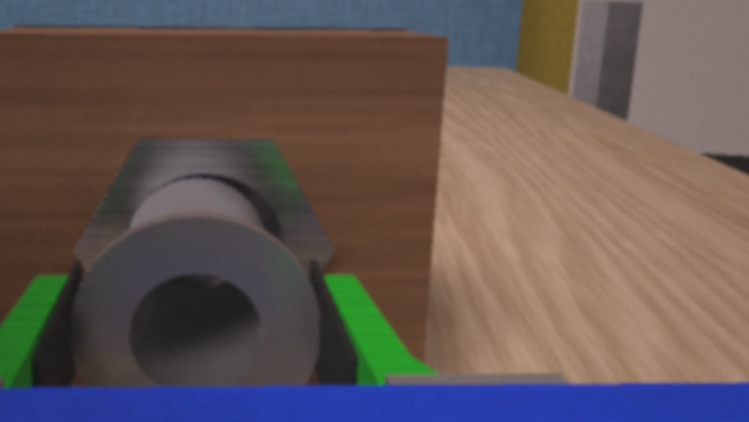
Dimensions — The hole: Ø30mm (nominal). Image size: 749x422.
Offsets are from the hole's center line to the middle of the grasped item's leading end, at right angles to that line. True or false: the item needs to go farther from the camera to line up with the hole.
True
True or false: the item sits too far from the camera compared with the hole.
False
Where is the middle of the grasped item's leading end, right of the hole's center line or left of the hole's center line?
left
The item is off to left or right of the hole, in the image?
Left
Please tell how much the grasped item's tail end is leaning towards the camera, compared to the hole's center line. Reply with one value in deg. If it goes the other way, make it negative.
-1
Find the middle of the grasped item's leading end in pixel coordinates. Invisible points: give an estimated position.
[196, 244]
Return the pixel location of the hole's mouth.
[204, 250]
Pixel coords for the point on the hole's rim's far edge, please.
[205, 324]
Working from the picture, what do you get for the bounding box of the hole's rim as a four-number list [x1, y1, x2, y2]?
[125, 174, 284, 323]
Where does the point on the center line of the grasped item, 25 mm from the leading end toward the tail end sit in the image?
[196, 317]
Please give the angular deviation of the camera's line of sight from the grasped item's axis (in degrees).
24 degrees
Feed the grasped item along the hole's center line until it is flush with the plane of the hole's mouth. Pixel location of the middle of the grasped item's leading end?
[196, 243]
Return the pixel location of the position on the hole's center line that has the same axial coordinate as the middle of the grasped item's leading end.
[204, 251]
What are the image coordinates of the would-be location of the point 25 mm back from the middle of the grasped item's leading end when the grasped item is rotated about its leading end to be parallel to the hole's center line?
[196, 315]
